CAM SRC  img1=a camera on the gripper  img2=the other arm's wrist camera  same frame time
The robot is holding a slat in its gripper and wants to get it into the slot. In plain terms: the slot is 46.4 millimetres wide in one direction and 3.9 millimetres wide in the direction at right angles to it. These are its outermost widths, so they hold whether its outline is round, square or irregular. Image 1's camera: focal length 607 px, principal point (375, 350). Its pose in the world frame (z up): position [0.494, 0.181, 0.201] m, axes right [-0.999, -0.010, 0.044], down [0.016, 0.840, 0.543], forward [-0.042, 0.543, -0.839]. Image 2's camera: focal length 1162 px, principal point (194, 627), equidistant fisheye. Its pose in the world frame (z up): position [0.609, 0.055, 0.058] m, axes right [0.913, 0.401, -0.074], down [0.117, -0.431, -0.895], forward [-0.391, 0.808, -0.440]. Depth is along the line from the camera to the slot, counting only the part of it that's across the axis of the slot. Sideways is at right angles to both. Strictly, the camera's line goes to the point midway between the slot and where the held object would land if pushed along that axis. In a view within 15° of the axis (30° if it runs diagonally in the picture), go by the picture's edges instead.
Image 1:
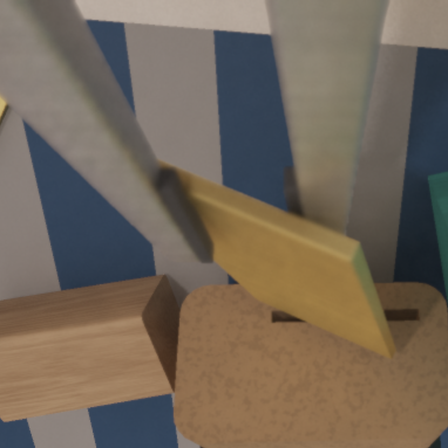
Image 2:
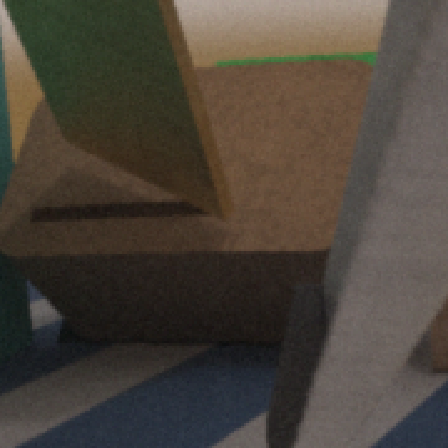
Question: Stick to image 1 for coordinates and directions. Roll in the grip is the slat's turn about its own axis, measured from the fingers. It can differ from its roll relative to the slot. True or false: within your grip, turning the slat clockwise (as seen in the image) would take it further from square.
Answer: True

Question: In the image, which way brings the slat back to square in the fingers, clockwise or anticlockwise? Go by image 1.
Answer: anticlockwise

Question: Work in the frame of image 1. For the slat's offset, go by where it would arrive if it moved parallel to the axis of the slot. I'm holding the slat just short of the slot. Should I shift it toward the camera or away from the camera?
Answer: I should shift it away from the camera.

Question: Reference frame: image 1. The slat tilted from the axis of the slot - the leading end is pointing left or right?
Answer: right

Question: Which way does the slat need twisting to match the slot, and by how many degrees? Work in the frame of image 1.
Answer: Counterclockwise, 27°

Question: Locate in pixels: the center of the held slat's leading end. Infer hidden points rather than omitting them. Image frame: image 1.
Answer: (325, 324)

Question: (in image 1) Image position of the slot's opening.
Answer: (345, 315)

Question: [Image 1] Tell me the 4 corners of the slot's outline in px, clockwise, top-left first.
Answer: (271, 310), (419, 308), (419, 320), (271, 322)

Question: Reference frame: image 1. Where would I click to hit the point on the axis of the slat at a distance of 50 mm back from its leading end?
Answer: (286, 275)

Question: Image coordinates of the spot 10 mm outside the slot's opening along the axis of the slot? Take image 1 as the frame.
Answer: (345, 304)

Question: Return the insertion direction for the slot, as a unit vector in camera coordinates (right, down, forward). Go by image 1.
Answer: [-0.04, 0.28, 0.96]

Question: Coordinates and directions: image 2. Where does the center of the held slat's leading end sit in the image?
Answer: (146, 174)

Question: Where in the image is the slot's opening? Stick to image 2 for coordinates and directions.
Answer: (125, 210)

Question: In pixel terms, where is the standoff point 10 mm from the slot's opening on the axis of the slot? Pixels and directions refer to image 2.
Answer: (105, 183)

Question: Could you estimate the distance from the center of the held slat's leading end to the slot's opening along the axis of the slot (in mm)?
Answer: 5.9 mm

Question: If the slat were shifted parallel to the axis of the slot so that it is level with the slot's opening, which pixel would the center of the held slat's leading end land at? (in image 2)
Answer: (156, 190)

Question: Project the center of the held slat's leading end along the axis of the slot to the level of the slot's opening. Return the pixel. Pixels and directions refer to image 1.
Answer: (326, 330)
